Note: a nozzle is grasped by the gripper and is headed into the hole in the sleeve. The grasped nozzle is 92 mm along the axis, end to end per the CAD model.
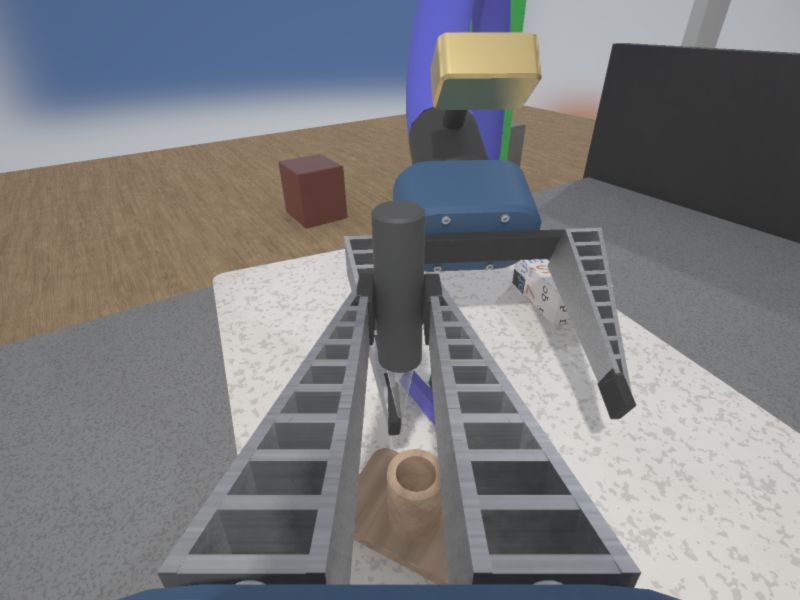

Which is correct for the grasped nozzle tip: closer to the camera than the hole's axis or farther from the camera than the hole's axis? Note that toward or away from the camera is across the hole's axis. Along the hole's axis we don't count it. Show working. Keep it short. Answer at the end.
Lower end at x=400, y=416, hole at x=415, y=473
Gap along the axis ≈ 24.5 mm
Pushed straight in, it lands at x=401, y=453
Its miss has a component of 19.8 px farther from the camera
Scale that way ≈ 1.94 px/mm
Offset = 19.8 / 1.94 = 10.2 mm
Answer: Farther
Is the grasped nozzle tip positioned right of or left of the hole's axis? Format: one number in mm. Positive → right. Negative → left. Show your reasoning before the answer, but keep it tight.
Lower end at x=400, y=416, hole at x=415, y=473
Gap along the axis ≈ 24.5 mm
Pushed straight in, it lands at x=401, y=453
Its miss has a component of 14.9 px left
Scale that way ≈ 2.26 px/mm
Offset = 14.9 / 2.26 = 6.6 mm
Answer: -6.6
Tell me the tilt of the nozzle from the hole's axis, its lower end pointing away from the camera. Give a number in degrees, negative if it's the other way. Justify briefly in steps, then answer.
If it were straight, the nozzle would be seen about 42° from end-on
It's seen about 42° from end-on
Its back end leans 42 - 42 = 0°
Answer: 0
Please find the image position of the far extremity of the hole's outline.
x=415, y=456
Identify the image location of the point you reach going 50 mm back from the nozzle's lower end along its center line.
x=399, y=320
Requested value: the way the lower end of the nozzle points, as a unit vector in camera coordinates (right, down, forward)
[0.01, 0.83, 0.55]
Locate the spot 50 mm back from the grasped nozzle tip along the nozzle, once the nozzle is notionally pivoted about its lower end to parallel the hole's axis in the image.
x=399, y=320
